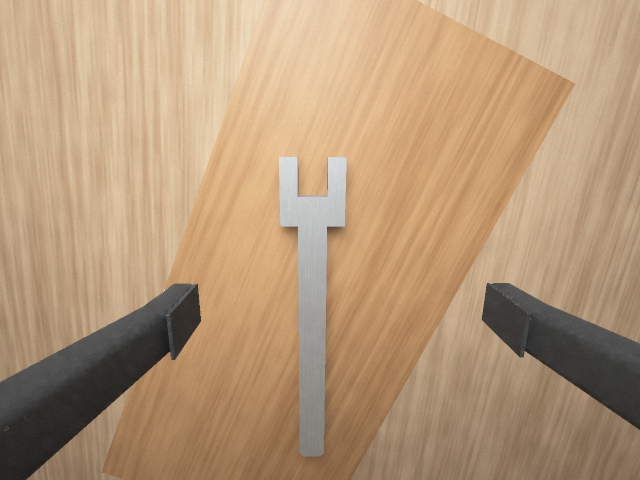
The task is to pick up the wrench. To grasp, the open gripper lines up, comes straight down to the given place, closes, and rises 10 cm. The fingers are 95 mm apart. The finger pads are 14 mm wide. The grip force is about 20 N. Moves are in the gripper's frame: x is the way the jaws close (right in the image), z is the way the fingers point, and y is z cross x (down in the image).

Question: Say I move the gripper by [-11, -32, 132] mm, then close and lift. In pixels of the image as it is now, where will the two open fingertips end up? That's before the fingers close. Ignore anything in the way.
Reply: [242, 178] and [379, 179]

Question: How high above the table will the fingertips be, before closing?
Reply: 6 mm

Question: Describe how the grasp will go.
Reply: It swings in the fingers, since they grip too far from its center of mass.

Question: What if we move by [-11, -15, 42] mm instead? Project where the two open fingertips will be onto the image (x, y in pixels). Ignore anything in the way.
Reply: [203, 231] and [417, 231]

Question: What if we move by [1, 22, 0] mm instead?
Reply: [207, 359] and [477, 357]
